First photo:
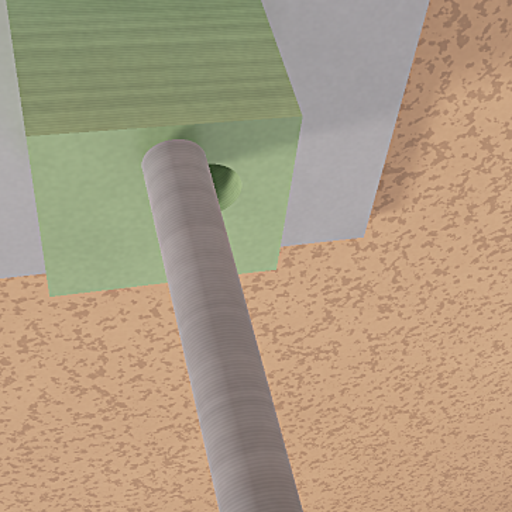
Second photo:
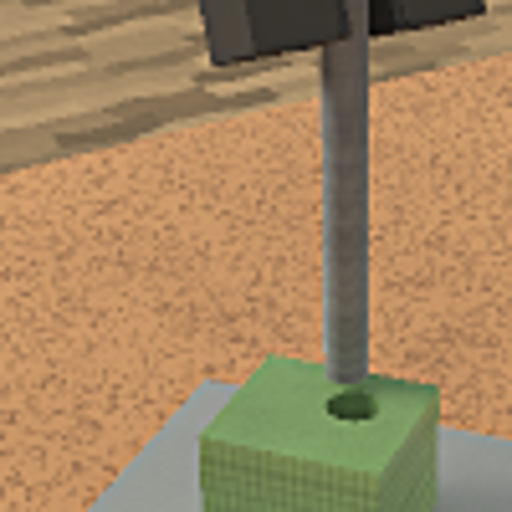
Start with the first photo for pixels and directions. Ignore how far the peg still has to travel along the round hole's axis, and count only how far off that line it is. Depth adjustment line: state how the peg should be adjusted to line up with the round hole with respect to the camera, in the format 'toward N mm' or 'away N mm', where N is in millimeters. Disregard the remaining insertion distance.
away 6.7 mm
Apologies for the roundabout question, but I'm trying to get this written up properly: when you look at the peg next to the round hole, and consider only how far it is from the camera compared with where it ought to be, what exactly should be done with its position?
Move it farther from the camera
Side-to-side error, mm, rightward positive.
-2.2 mm
